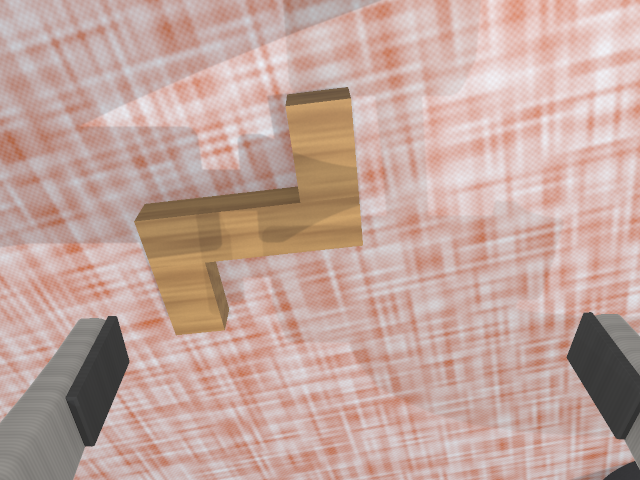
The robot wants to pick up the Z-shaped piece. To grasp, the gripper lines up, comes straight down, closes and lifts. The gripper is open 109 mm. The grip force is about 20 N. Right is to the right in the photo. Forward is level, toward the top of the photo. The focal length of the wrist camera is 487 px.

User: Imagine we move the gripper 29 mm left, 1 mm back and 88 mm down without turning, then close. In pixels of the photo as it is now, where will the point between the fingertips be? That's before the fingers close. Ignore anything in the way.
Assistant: (260, 185)

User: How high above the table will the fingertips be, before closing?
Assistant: 24 mm

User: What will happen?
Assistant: The fingers miss it, and close on air.
